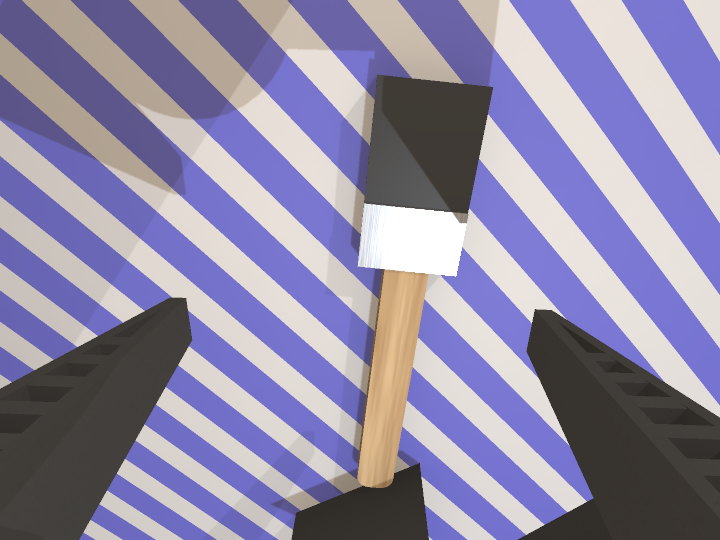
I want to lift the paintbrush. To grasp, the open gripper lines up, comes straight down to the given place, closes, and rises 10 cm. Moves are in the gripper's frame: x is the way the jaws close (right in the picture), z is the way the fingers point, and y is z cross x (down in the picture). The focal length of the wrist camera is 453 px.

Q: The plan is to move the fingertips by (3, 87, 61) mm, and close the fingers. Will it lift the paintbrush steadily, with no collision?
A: Yes.

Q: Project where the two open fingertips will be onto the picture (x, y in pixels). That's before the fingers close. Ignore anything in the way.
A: (265, 413) and (465, 420)

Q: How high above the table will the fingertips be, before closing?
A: 7 mm
